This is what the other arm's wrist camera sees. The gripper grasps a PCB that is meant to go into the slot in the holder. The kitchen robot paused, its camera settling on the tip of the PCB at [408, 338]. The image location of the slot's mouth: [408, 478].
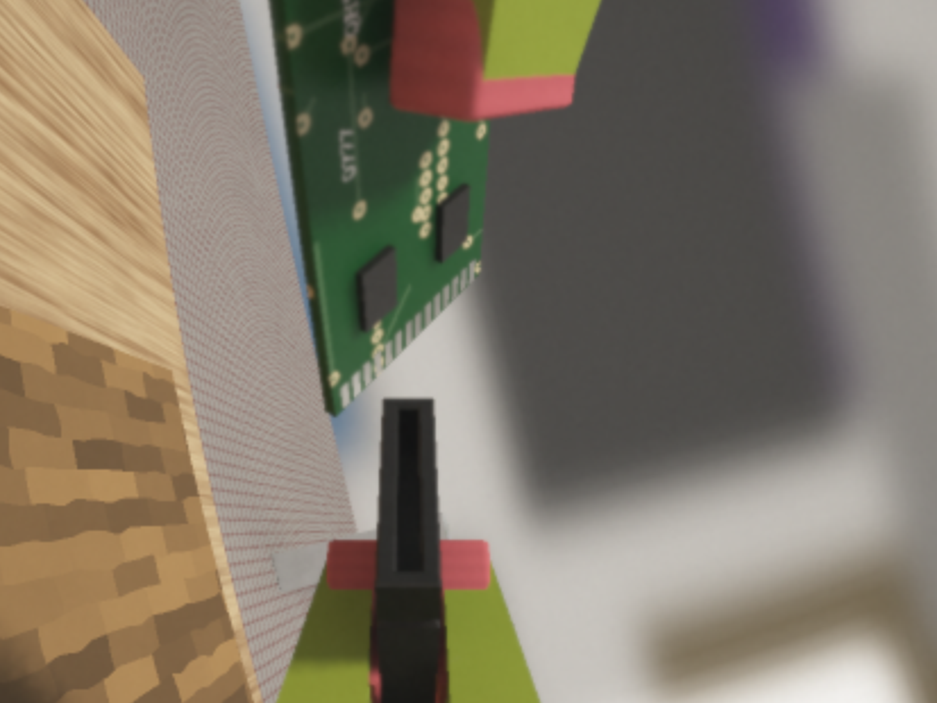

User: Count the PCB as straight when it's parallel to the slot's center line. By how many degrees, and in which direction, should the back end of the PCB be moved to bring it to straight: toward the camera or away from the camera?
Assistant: 14°, away from the camera
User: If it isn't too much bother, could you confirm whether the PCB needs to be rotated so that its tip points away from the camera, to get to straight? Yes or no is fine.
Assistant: No
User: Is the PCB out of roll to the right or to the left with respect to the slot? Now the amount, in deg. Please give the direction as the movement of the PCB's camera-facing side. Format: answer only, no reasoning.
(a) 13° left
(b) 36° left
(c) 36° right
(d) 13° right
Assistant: b
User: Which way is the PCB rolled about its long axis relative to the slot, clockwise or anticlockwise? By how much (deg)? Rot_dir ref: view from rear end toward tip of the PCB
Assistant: Clockwise, 36°
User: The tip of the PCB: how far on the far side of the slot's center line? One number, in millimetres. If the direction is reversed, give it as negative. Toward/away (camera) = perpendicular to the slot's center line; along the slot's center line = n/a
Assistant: 5.7
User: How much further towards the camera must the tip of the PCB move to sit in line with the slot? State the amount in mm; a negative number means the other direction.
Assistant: 5.7
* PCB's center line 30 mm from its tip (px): [405, 124]
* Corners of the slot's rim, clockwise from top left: [398, 406], [418, 406], [420, 569], [396, 569]
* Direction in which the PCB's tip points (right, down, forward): [0.01, 0.57, 0.82]
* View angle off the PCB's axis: 44°
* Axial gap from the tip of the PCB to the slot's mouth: 18.4 mm
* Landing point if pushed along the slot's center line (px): [408, 450]
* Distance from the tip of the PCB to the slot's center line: 5.7 mm
